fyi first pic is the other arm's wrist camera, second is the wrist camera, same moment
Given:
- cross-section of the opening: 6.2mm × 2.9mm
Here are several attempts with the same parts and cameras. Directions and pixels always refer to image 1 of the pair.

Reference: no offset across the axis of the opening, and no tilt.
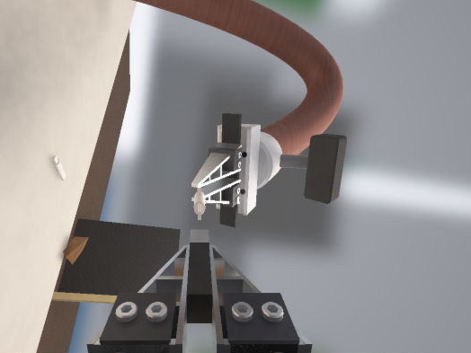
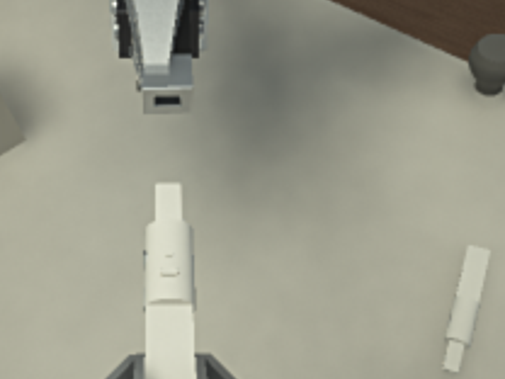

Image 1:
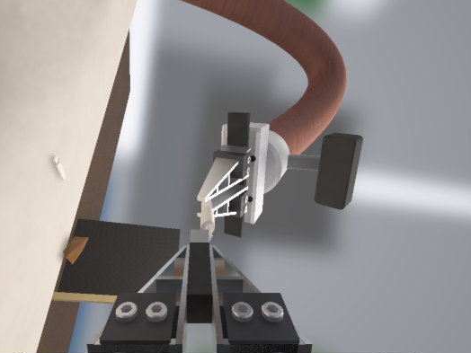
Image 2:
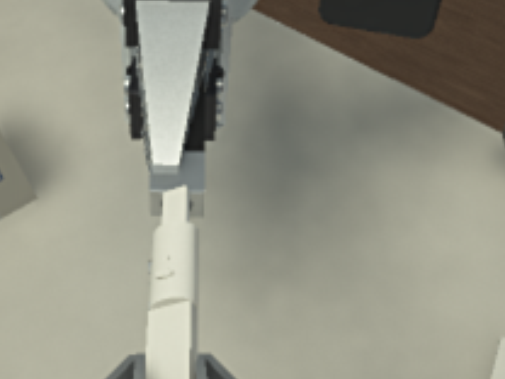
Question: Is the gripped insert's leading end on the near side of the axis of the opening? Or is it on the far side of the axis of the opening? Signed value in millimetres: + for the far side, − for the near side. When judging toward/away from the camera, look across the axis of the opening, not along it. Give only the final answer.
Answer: 0.1
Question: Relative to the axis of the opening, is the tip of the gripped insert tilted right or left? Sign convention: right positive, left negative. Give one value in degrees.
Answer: -0.2
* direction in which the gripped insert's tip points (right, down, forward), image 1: [0.00, 0.28, -0.96]
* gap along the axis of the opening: 0.2 mm

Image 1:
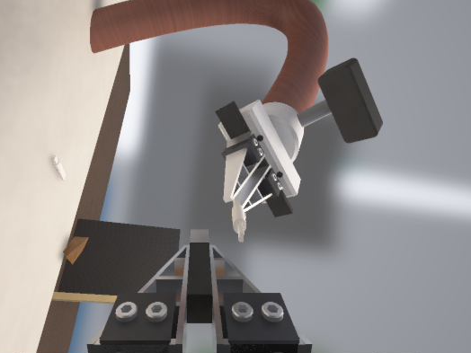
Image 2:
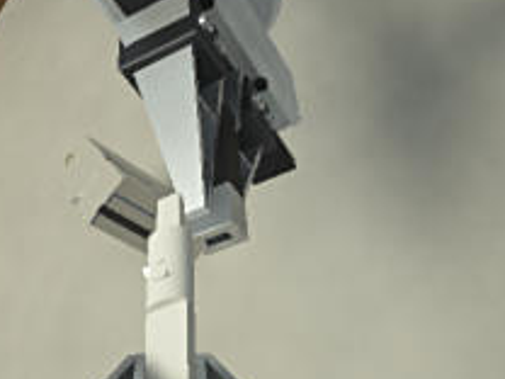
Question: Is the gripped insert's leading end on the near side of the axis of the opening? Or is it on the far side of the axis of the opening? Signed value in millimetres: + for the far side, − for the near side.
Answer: 3.7
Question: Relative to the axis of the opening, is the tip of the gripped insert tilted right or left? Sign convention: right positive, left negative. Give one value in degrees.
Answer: -4.3
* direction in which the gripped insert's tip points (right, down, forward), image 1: [-0.07, 0.30, -0.95]
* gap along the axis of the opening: 3.1 mm
